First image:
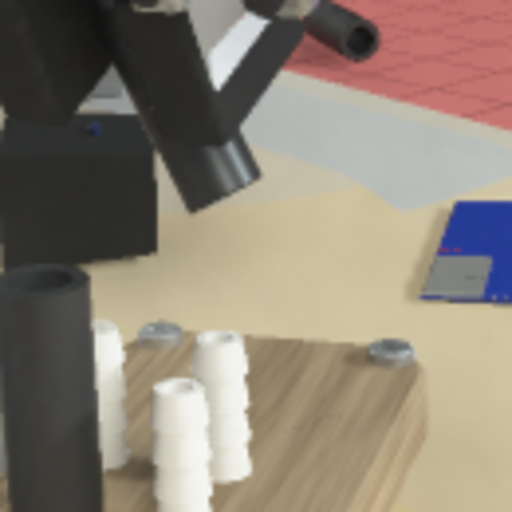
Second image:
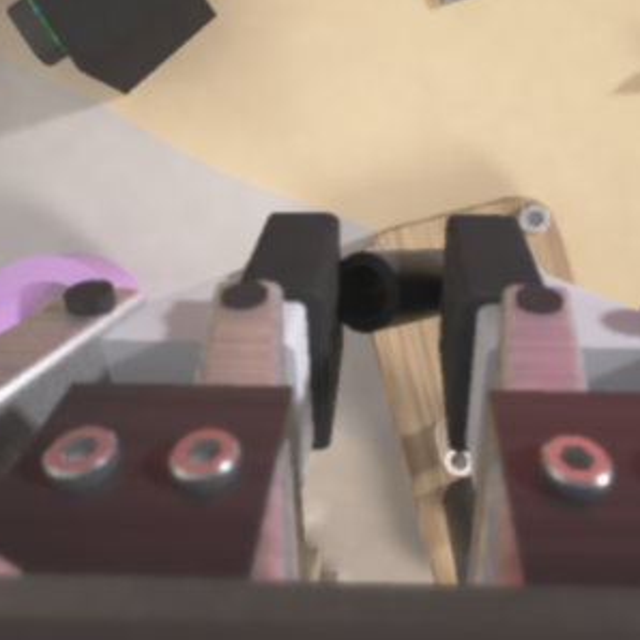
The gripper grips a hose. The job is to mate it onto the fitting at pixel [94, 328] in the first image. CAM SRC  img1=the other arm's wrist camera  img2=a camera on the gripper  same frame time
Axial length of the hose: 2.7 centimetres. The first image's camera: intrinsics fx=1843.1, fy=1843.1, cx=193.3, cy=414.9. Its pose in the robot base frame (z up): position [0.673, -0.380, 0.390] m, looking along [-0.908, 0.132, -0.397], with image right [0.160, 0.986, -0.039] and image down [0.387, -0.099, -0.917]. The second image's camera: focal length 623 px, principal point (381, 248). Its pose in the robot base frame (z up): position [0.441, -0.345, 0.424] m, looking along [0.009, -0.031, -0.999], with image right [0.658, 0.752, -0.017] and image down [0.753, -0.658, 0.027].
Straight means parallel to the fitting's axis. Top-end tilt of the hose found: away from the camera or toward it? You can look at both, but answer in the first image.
The top end is tilted 18° away from the camera.
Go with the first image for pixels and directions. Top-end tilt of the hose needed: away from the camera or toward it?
The top end needs tilting 18° toward the camera.
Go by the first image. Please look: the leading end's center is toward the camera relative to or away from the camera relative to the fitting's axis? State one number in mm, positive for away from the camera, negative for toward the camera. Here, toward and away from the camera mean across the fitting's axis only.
27.6
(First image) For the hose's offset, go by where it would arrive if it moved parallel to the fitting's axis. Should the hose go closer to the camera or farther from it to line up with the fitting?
Closer
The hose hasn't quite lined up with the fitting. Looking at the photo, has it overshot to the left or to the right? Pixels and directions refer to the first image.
It has overshot to the right.
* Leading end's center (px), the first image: (226, 196)
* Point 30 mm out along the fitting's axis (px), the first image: (77, 63)
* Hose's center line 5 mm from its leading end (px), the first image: (208, 160)
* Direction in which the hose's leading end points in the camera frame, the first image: [0.46, 0.89, 0.09]
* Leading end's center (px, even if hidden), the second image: (453, 279)
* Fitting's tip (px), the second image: (459, 461)
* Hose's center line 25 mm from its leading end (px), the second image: (370, 291)
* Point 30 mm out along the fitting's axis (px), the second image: (485, 550)
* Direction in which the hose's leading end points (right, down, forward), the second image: [0.52, -0.02, 0.86]
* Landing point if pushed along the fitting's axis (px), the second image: (449, 276)
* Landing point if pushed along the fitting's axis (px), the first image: (228, 245)
